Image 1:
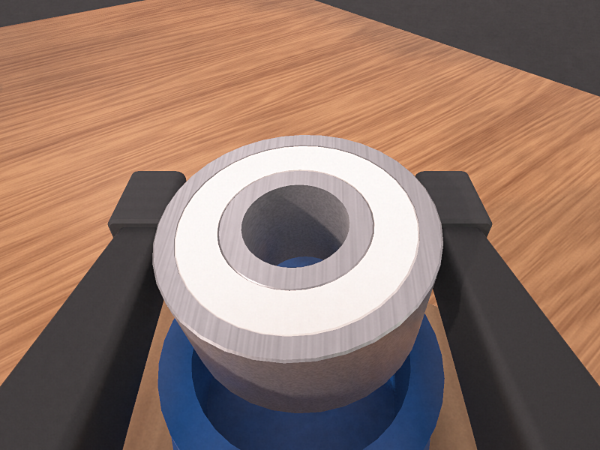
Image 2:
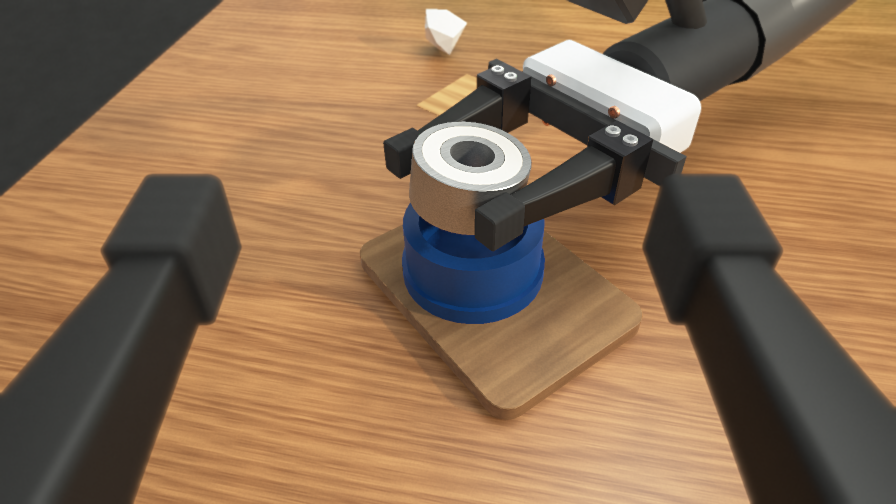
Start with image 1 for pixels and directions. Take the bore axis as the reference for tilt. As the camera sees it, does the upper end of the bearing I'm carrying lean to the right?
No
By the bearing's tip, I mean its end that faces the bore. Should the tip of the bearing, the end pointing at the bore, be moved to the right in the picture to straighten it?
No
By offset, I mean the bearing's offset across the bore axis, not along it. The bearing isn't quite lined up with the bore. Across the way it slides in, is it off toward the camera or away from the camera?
away
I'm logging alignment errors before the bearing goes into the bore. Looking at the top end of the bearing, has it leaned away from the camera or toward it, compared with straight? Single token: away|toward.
toward
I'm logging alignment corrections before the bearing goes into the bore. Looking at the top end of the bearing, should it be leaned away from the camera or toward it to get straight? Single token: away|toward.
away
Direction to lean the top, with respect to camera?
Away from the camera.
